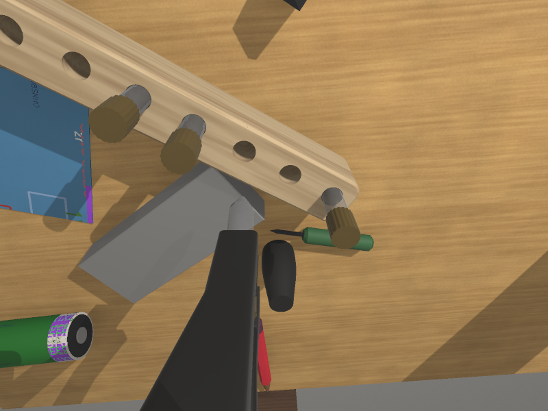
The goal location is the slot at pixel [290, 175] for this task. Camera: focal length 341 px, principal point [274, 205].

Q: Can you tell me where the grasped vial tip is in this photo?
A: [242, 198]
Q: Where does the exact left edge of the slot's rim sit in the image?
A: [278, 175]
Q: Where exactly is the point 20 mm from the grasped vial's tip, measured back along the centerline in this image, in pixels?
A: [240, 227]
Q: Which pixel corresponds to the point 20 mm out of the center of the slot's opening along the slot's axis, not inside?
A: [293, 196]
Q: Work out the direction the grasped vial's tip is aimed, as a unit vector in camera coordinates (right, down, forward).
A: [-0.04, -0.58, 0.81]
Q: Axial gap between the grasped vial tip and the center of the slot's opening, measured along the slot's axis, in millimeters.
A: 20 mm
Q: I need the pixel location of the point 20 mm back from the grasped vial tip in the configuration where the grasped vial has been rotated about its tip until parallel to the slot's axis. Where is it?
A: [239, 225]
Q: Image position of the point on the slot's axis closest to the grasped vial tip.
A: [293, 196]
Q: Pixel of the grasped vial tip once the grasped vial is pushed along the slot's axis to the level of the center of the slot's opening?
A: [244, 177]
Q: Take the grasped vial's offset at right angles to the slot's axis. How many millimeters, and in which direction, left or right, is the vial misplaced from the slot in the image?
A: 22 mm, left
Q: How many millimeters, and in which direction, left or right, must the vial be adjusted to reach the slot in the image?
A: 22 mm, right
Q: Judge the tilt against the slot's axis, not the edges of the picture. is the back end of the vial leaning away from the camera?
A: yes
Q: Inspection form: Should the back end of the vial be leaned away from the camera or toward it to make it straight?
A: The back end should be leaned 3° toward the camera.
